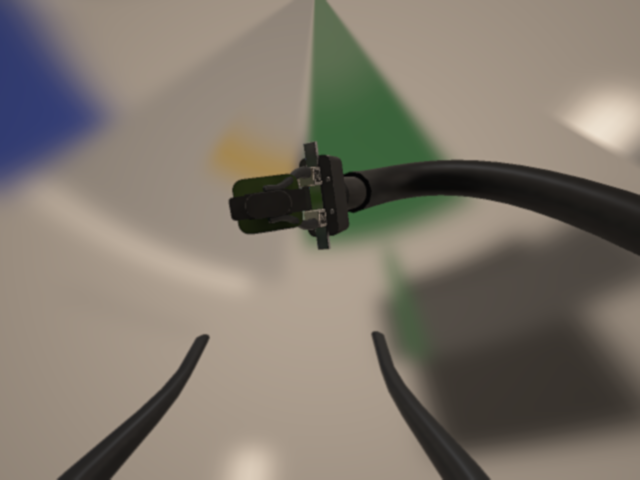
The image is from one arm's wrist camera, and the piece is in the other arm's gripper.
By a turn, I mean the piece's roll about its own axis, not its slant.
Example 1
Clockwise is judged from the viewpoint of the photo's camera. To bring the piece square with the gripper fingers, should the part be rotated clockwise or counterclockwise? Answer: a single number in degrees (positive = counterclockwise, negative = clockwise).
0.0
